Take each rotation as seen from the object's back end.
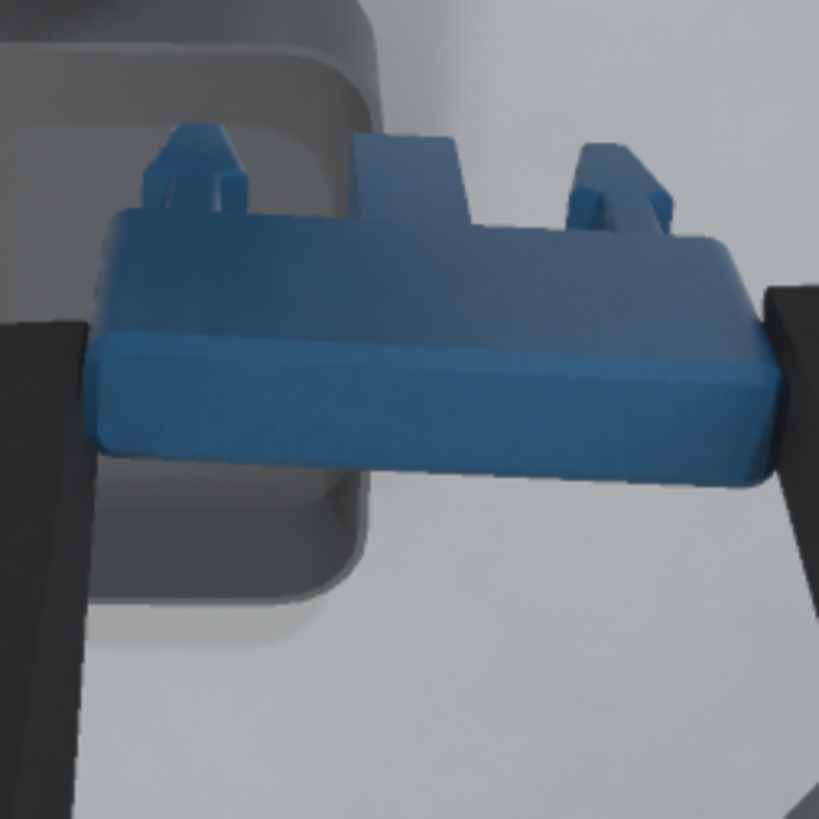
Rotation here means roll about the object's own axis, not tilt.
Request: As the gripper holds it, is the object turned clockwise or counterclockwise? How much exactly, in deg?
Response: 6° clockwise
